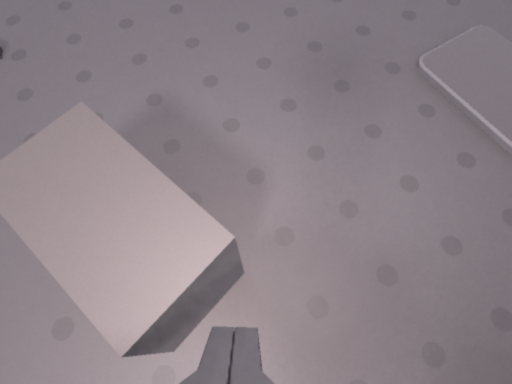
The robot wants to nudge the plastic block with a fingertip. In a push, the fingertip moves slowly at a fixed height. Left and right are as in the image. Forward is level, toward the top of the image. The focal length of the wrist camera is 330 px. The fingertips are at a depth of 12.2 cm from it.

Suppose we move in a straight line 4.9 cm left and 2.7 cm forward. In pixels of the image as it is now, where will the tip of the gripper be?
[116, 271]

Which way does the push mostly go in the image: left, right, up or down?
left

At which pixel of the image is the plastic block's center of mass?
[130, 234]

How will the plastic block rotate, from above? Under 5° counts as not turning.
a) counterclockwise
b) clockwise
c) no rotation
b
